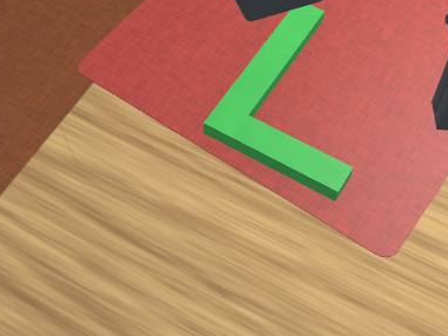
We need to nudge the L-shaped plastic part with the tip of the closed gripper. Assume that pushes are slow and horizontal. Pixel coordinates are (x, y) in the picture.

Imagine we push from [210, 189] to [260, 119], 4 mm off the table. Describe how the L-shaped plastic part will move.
It slides along with almost no turn.
